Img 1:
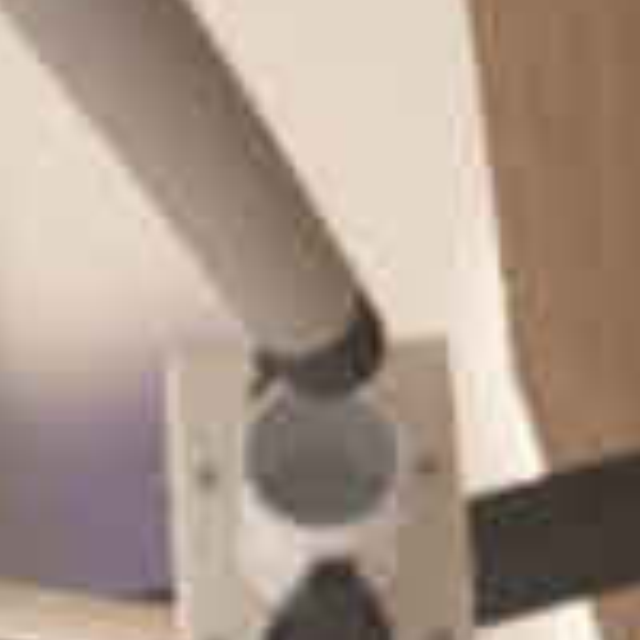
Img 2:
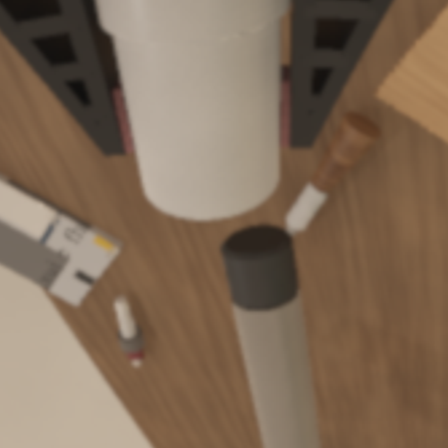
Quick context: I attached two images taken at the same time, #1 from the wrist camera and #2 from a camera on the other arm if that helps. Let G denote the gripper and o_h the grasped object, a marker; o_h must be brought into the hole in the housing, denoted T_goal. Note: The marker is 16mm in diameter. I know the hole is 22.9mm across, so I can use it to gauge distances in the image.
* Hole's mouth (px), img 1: (323, 451)
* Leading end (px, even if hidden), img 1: (334, 350)
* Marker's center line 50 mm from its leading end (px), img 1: (196, 144)
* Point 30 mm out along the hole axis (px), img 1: (325, 380)
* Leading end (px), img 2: (255, 238)
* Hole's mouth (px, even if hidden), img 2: (211, 176)
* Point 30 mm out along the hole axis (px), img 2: (221, 276)
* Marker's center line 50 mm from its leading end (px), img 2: (285, 403)
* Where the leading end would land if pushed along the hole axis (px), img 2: (253, 169)
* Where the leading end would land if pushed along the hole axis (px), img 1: (332, 399)
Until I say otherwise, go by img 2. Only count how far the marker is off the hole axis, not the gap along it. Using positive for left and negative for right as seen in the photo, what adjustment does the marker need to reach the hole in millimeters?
+8.1 mm
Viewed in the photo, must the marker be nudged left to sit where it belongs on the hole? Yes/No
Yes
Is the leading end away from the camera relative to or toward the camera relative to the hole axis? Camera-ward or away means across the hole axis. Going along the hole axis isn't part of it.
Away
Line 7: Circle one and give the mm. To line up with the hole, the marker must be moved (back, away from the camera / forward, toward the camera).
Forward, toward the camera, 1.4 mm
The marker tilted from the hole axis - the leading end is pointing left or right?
Left
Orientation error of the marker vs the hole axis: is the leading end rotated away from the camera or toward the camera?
Away
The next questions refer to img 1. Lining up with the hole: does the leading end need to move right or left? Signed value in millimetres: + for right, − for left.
-1.1
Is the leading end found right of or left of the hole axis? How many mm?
Right, 1.1 mm
